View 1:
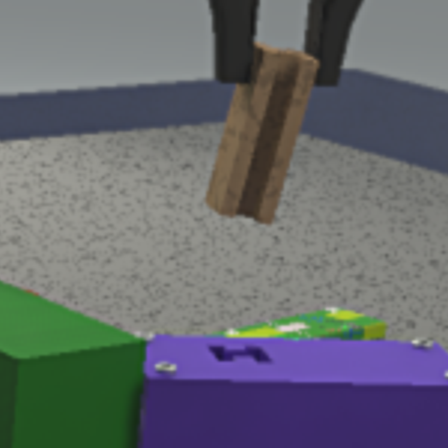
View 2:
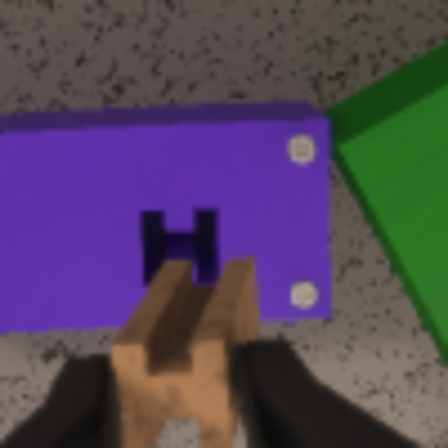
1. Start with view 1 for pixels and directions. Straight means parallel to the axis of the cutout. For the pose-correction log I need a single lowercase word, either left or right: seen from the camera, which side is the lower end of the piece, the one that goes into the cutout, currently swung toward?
left
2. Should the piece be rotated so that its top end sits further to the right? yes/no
no
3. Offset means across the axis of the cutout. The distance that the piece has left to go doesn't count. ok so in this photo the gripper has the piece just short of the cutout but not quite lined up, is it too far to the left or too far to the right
too far to the left
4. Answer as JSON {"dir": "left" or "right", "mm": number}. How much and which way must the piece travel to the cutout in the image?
{"dir": "right", "mm": 4.5}
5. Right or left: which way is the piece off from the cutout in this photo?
It's off to the left.
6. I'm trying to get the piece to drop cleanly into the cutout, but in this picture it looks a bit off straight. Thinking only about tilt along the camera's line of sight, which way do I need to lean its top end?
Toward the camera
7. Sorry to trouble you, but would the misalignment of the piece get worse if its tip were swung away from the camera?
No
